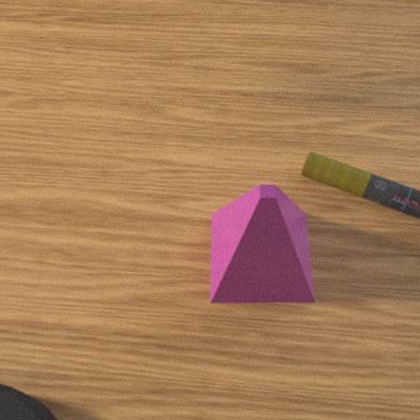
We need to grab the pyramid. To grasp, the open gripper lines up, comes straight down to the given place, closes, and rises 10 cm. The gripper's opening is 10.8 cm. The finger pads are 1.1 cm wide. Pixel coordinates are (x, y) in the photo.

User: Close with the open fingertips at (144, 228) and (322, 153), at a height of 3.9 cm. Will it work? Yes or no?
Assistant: No
